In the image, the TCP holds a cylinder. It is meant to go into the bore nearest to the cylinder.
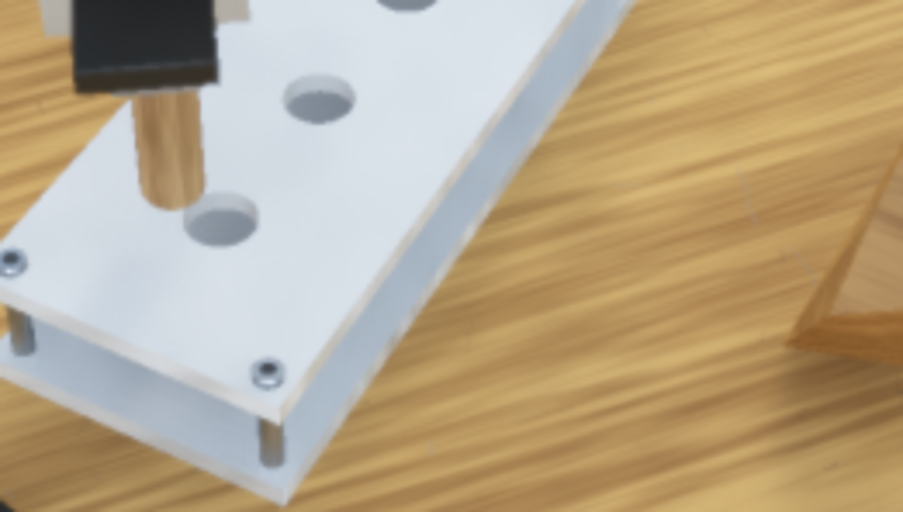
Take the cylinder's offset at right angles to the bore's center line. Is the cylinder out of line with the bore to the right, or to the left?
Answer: left
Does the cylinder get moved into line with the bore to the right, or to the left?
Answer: right
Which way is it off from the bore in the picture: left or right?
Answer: Left
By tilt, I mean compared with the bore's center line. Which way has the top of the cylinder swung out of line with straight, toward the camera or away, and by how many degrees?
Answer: Toward the camera, 7°
